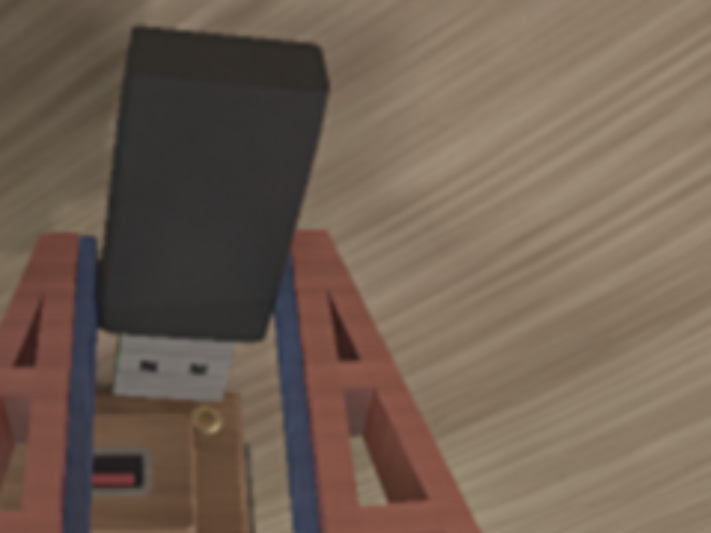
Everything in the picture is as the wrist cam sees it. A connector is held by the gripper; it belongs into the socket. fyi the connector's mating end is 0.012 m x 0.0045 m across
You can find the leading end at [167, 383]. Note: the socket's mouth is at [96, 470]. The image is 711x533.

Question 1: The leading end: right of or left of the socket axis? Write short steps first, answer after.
Leading end at [167, 383], socket at [96, 470]
Gap along the axis ≈ 22.2 mm
Pushed straight in, it lands at [171, 470]
Its miss has a component of 75.4 px right
Scale that way ≈ 7.86 px/mm
Offset = 75.4 / 7.86 = 9.6 mm
So: Right

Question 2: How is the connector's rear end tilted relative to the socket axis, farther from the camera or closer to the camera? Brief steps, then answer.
If it were straight, the connector would be seen about 31° from end-on
It's seen about 38° from end-on
Its rear end leans 38 - 31 = 7° farther from the camera, so its leading end points closer to the camera
So: Farther

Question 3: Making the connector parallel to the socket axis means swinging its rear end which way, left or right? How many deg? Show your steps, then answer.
Leading end at [167, 383]
30 mm back along its center line: [205, 185]
If it were straight, that would be at [158, 212]
The difference has a component of 51.0 px right
At about 10.97 px/mm, that's 51.0 / 10.97 = 4.6 mm
Its rear end leans asin(4.6 / 30) = 9° that way, so its leading end points left
So: 9° left
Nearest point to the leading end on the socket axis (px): [80, 384]
